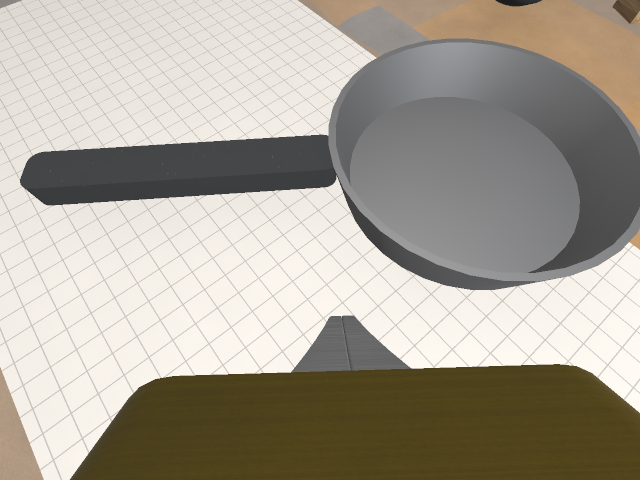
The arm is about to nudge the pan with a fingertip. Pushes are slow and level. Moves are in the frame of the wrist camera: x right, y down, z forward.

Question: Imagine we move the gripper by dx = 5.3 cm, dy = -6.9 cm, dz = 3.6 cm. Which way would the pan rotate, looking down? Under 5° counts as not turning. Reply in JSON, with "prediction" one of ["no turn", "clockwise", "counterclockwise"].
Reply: {"prediction": "no turn"}

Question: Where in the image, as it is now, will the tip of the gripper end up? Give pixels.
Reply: (435, 177)

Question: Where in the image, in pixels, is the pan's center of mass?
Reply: (443, 168)

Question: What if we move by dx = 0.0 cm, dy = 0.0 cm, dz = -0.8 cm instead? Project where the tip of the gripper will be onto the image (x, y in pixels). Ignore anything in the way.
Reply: (342, 323)
